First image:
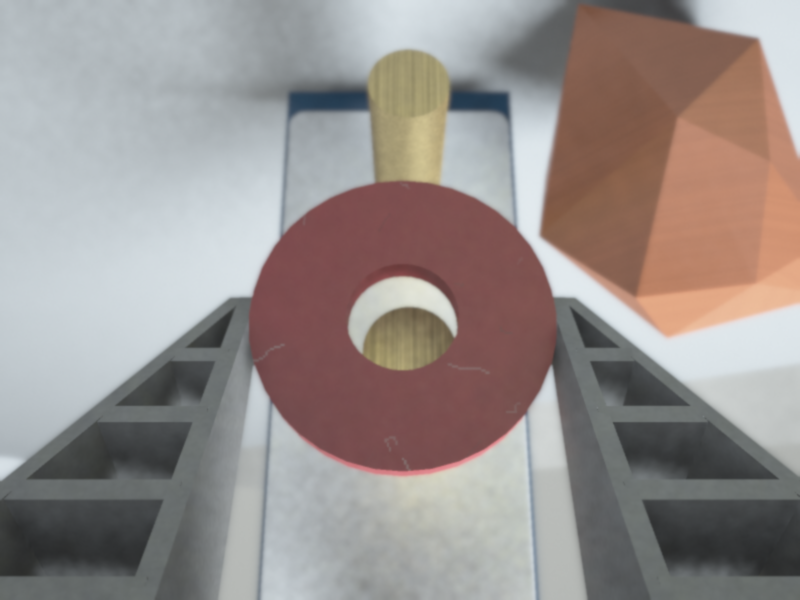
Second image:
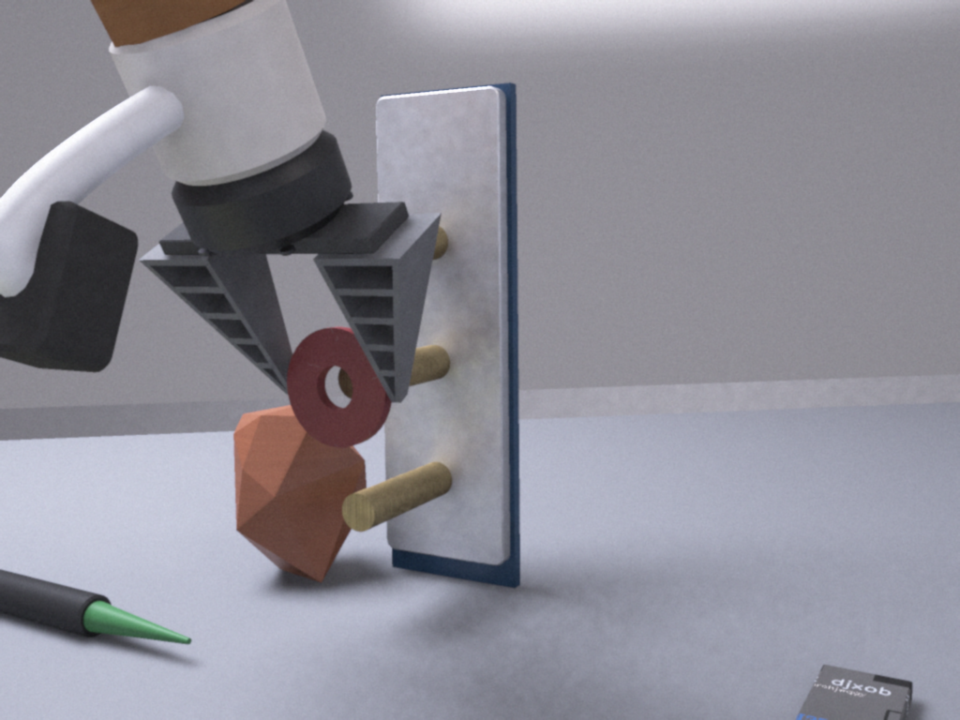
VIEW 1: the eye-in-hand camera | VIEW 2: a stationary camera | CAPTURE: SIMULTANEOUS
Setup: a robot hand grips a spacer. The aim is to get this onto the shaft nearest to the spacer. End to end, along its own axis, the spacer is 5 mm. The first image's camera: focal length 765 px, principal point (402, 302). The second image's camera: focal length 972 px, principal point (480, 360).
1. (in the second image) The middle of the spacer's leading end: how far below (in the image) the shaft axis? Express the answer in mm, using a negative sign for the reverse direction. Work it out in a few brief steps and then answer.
Leading end at (342, 386), shaft at (354, 380)
Gap along the axis ≈ 8.9 mm
Pushed straight on, it lands at (356, 383)
Its miss has a component of 3.3 px toward the bottom of the picture
Scale that way ≈ 2.63 px/mm
Offset = 3.3 / 2.63 = 1.3 mm
Answer: 1.3
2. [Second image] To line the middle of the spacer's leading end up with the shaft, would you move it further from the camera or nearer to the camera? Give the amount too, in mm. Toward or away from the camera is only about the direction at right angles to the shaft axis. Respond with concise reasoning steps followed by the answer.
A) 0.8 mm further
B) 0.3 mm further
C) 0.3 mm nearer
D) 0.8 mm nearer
The second image: leading end at (342, 386), shaft at (354, 380)
The first image: leading end at (402, 326), shaft at (409, 350)
Let g be the gap along the axis, d the offset away from the second image's camera, and s the offset downward in the second image
s ≈ 1.2 mm
In the second image it looks 4.6 mm out along the axis: 0.59 g + 0.8 d = 4.6
In the first image it looks -1.1 mm across the axis (right is positive): 0.96 d - 0.27 s = -1.1
Solving: g = 8.9 mm, d = -0.8 mm
Answer: A
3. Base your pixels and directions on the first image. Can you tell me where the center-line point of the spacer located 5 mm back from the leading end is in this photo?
(402, 315)
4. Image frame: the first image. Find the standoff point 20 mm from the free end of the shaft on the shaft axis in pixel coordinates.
(410, 307)
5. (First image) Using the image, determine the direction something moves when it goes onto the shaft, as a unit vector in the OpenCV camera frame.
[0.00, 0.35, 0.94]
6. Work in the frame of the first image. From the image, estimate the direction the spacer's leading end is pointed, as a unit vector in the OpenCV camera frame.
[0.00, 0.35, 0.94]
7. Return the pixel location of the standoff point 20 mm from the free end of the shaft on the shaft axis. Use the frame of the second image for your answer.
(322, 387)
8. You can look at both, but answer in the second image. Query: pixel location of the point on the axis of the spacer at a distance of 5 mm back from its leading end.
(334, 388)
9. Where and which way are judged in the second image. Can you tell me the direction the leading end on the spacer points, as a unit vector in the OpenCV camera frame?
[0.47, -0.11, 0.87]
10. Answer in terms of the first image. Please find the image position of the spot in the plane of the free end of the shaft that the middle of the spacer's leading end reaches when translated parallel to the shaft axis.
(402, 344)
